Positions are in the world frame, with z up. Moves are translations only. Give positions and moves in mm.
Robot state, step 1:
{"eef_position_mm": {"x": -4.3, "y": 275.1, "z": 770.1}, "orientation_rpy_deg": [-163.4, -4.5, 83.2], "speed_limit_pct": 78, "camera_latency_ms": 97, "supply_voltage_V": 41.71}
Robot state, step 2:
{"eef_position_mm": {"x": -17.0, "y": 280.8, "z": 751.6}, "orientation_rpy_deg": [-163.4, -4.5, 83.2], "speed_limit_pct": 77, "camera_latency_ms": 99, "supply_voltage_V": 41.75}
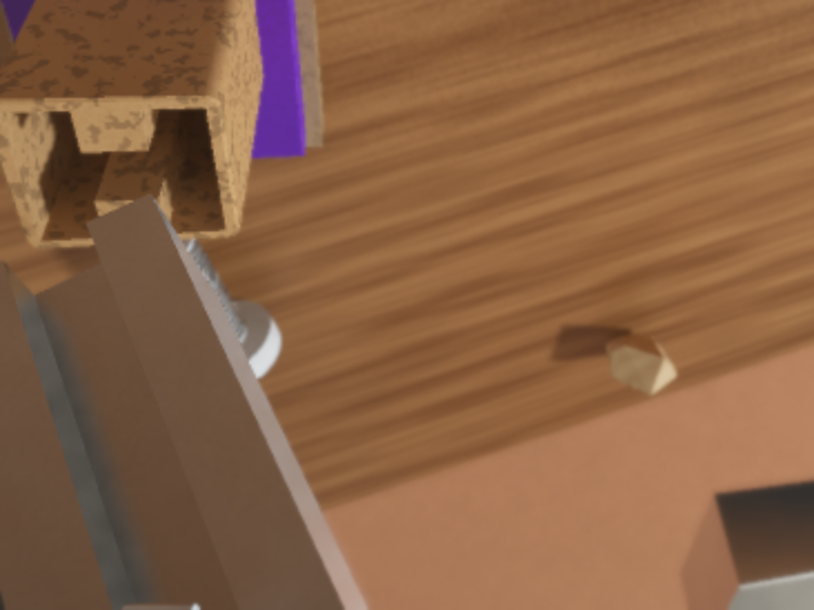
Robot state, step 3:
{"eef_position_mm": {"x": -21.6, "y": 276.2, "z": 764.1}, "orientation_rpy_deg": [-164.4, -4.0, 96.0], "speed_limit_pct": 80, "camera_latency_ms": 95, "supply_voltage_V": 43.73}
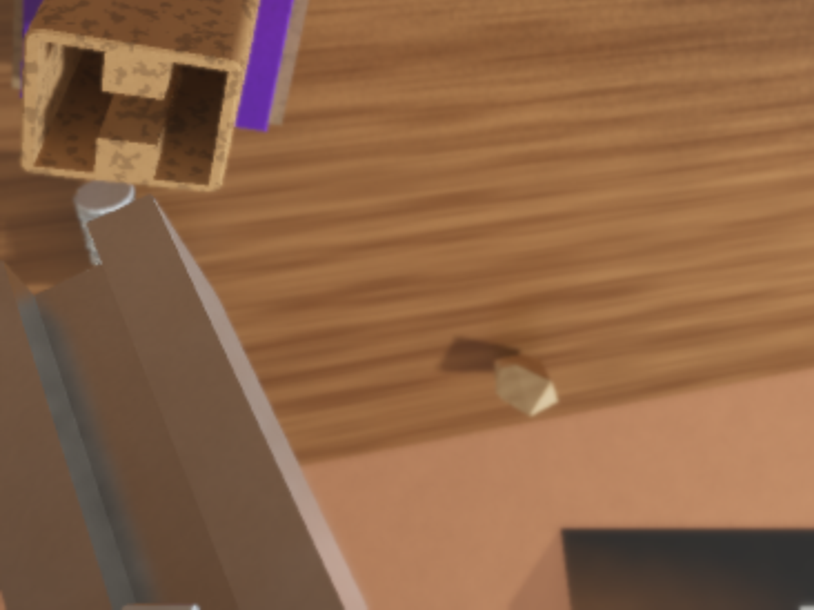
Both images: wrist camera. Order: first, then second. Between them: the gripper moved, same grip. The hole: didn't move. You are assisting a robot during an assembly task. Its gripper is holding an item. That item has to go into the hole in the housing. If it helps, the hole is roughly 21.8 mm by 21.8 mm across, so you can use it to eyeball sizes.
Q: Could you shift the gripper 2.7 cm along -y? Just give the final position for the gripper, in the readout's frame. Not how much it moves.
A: {"x": -21.6, "y": 249.2, "z": 764.1}
